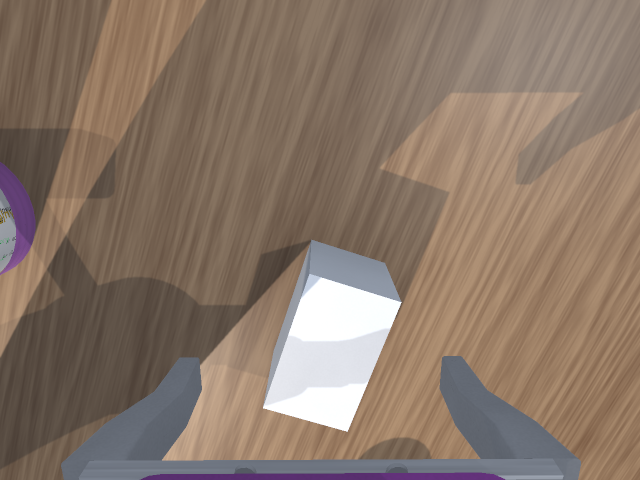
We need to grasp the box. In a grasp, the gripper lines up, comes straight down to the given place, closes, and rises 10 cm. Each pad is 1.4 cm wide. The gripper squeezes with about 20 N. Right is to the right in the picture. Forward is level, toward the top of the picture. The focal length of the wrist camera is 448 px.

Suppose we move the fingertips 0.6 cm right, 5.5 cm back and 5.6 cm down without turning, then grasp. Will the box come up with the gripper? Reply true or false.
false
